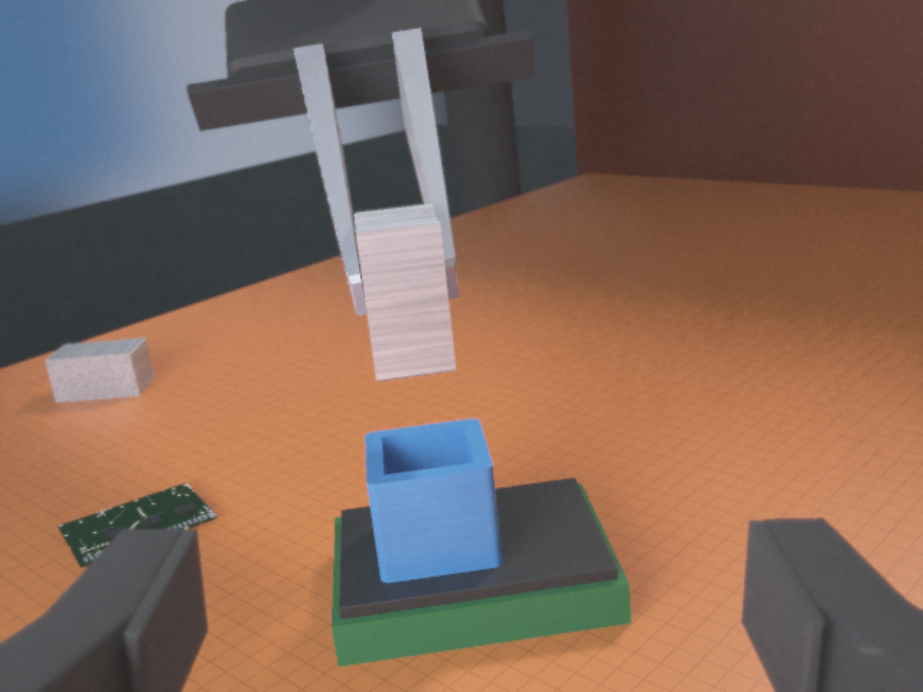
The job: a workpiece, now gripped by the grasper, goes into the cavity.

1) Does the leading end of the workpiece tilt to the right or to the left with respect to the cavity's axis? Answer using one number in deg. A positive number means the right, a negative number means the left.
0
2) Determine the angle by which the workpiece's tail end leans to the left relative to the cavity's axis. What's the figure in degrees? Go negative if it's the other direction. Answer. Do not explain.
0
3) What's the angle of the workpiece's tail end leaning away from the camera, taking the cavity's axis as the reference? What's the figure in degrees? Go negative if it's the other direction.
-1
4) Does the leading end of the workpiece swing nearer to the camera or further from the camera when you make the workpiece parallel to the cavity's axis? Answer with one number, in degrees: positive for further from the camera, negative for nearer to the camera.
-1
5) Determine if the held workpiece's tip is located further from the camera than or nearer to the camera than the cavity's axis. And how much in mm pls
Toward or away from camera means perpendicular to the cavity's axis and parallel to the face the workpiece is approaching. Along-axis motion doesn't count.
Further, 10.6 mm
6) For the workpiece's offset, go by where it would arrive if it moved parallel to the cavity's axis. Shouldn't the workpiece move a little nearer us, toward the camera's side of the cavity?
Yes
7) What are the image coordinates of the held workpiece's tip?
(413, 362)
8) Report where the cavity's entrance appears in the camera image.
(425, 449)
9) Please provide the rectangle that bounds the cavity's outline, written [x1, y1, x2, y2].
[381, 426, 474, 474]
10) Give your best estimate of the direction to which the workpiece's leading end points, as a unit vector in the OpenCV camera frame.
[0.10, 0.93, 0.35]
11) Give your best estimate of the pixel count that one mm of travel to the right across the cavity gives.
3.2
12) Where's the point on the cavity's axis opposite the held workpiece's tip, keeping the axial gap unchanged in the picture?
(416, 374)
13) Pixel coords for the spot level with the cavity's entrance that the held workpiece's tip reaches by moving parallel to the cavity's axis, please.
(422, 435)
